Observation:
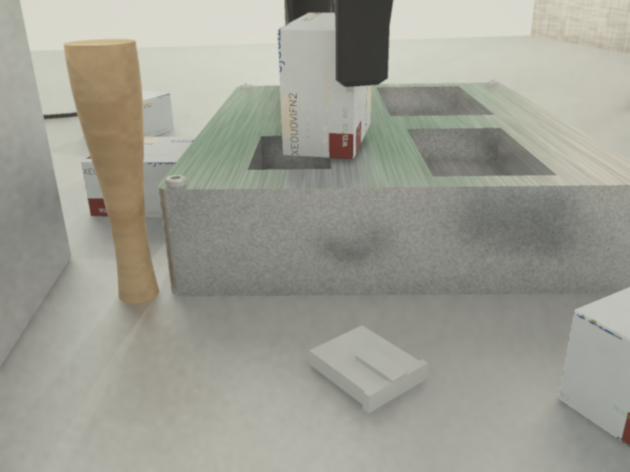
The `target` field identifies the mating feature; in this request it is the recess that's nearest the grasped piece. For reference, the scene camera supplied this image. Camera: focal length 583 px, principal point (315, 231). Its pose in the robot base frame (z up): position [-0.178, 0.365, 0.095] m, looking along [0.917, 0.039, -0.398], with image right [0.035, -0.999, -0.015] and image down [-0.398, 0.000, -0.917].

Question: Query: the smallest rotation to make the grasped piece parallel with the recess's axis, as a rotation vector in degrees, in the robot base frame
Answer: [0, 4, 0]

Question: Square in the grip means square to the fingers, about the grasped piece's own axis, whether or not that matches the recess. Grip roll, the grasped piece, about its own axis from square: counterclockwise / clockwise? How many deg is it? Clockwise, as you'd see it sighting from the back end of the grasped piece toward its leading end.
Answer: clockwise, 31°

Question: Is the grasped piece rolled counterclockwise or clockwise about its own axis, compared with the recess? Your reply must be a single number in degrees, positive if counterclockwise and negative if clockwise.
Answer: -12

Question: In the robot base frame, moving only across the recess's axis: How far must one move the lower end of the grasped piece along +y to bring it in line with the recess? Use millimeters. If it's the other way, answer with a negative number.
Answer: +14

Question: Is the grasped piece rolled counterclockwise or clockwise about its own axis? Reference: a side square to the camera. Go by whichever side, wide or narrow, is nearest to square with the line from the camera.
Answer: clockwise

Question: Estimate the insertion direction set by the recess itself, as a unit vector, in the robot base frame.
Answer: [0.00, 0.00, -1.00]

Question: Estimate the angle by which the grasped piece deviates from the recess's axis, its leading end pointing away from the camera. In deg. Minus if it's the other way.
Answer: +4

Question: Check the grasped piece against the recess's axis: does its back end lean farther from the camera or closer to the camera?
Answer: closer

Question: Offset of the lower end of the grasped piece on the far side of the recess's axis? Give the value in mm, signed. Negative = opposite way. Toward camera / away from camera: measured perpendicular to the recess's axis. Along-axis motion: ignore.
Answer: +9

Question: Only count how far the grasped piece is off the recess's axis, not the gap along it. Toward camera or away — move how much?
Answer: 9 mm toward the camera.

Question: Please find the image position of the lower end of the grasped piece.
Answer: (329, 138)

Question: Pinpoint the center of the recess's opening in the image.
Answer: (292, 150)

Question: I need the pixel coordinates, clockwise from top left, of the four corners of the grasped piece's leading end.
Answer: (310, 121), (370, 124), (353, 159), (283, 155)

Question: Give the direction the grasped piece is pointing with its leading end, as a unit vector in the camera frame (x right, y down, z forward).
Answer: [0.02, 0.89, 0.45]

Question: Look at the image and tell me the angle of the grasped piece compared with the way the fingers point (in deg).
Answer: 4°

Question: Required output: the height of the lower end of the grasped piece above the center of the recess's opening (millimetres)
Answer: 2 mm

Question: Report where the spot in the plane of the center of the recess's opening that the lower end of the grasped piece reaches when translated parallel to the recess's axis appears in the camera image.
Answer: (330, 143)

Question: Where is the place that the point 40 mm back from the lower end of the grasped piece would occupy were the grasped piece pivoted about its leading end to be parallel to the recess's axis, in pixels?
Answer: (329, 28)
